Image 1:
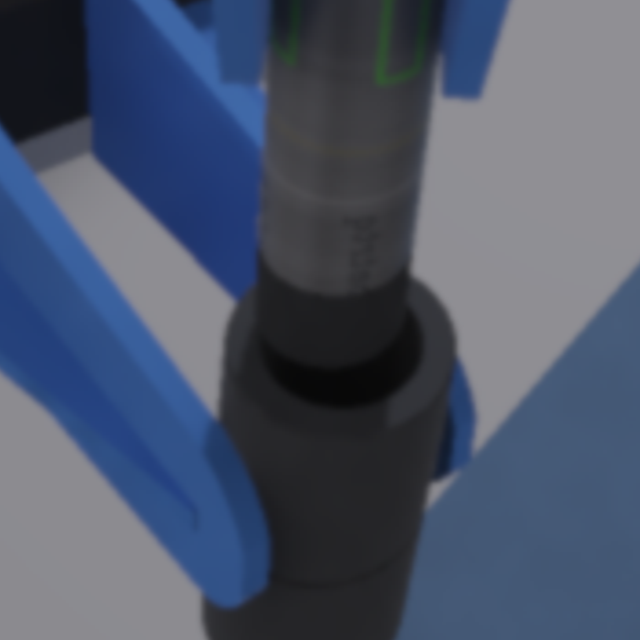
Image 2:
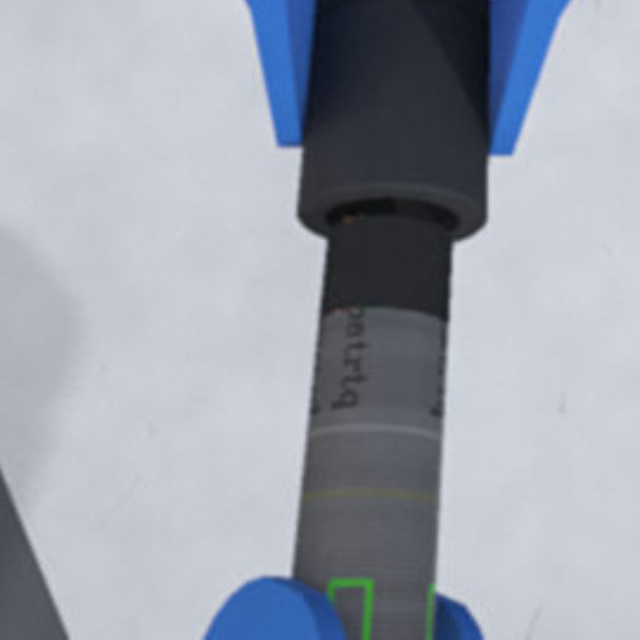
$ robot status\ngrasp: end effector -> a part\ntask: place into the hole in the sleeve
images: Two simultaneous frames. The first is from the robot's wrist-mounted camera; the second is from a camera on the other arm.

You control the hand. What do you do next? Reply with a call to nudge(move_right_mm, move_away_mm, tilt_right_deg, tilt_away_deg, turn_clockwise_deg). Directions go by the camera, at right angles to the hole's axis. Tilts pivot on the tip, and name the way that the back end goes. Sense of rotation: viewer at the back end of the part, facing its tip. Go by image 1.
nudge(1.6, -1.7, 2, 0, 0)
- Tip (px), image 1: [330, 308]
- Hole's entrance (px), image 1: [342, 340]
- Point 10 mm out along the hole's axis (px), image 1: [352, 272]
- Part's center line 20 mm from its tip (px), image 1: [343, 163]
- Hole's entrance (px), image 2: [393, 221]
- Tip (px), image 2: [391, 235]
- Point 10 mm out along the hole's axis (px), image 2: [388, 305]
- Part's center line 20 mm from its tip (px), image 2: [377, 414]
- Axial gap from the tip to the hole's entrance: 2.5 mm
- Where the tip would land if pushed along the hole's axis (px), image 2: [392, 214]
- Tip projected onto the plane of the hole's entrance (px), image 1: [327, 325]
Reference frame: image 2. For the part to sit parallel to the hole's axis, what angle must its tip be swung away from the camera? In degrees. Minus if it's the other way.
-1
